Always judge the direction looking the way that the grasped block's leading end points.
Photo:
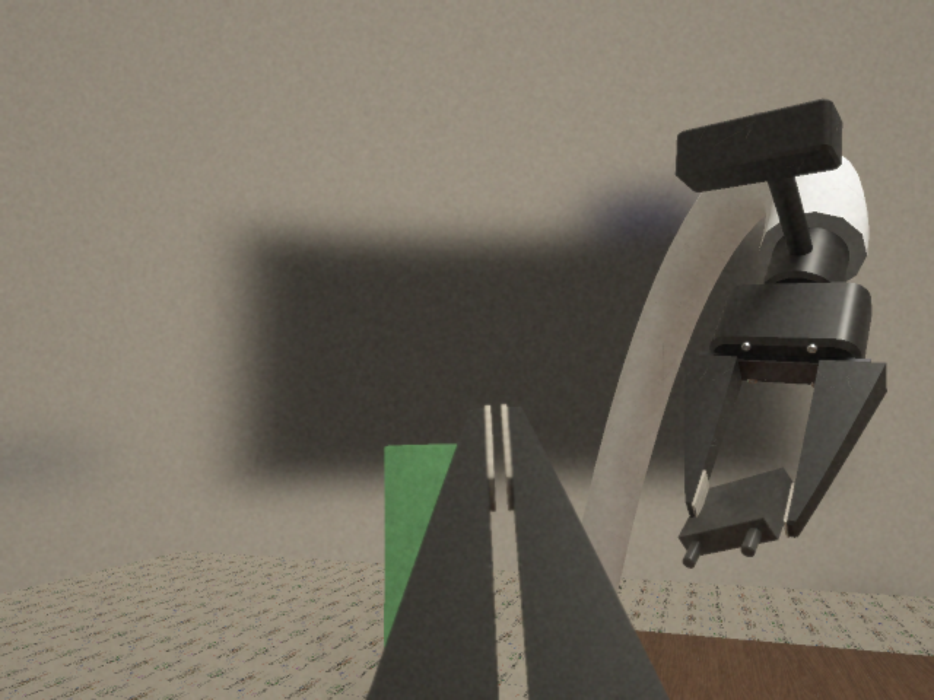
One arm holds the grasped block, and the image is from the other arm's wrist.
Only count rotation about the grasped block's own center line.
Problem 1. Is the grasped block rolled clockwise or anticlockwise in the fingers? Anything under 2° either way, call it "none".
clockwise
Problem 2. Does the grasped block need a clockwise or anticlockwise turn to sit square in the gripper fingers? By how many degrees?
28° anticlockwise
